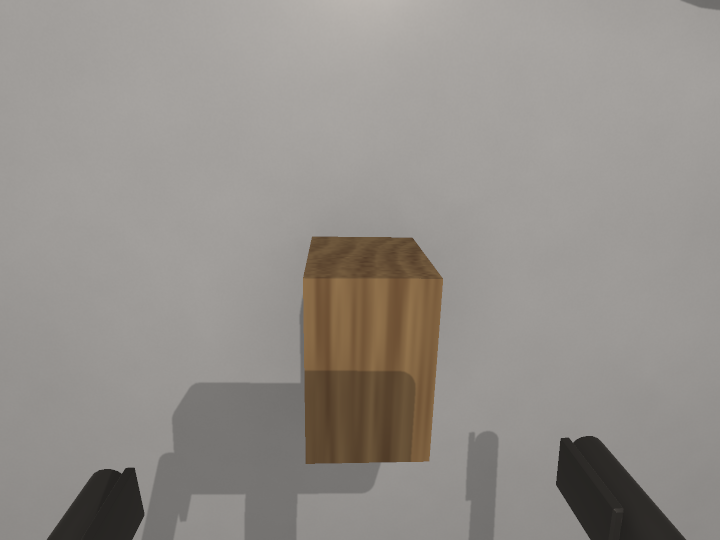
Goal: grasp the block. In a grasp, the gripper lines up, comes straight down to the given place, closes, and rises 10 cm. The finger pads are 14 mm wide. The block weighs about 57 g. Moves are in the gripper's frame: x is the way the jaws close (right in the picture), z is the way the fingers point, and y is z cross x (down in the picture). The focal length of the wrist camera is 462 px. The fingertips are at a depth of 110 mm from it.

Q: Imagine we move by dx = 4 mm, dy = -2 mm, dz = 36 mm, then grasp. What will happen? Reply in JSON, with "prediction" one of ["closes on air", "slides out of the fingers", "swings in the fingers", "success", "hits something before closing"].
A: {"prediction": "success"}

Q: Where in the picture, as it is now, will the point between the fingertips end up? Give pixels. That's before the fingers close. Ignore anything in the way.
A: (362, 387)
